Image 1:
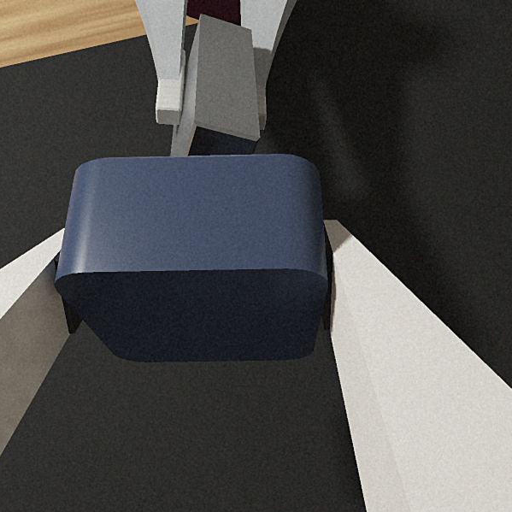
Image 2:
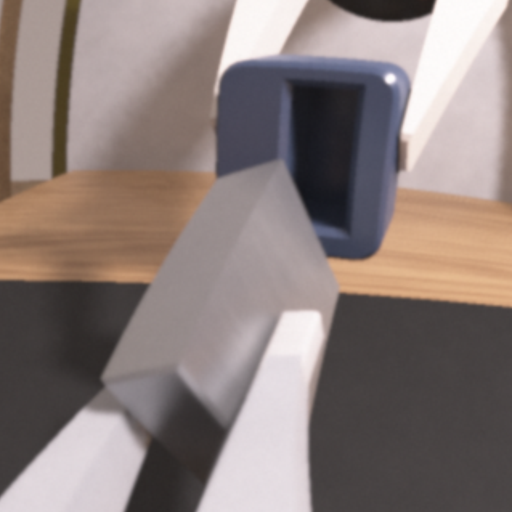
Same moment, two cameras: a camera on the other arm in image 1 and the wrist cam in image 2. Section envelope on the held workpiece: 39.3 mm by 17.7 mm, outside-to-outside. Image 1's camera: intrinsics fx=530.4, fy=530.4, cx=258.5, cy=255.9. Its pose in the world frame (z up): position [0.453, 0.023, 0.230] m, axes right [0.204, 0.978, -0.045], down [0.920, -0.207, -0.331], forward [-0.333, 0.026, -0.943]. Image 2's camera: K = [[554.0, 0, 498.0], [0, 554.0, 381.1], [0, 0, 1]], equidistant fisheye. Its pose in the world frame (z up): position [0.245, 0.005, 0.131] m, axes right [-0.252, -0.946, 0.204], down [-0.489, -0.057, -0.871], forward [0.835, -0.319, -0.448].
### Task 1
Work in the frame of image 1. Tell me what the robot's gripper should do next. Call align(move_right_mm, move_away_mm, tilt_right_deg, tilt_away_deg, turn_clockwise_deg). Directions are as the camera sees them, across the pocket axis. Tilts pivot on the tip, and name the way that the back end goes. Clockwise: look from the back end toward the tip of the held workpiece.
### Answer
align(-5.3, -13.5, 0, -14, 21)
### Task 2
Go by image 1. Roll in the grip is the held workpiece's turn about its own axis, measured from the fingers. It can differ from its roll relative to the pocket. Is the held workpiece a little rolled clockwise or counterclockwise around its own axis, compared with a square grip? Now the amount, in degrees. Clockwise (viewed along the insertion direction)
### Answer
Counterclockwise, 13 deg
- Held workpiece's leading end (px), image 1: [208, 186]
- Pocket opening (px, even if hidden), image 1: [185, 220]
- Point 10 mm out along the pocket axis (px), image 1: [187, 186]
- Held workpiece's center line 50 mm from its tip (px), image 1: [210, 91]
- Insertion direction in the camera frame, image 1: [0.01, 0.89, -0.46]
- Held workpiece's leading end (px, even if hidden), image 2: [281, 233]
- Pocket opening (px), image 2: [316, 160]
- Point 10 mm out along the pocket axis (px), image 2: [306, 169]
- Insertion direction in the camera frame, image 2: [-0.04, -0.59, 0.81]
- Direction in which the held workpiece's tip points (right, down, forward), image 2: [-0.03, -0.77, 0.64]
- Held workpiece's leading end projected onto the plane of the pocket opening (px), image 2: [302, 208]
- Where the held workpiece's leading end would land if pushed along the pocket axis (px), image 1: [205, 248]
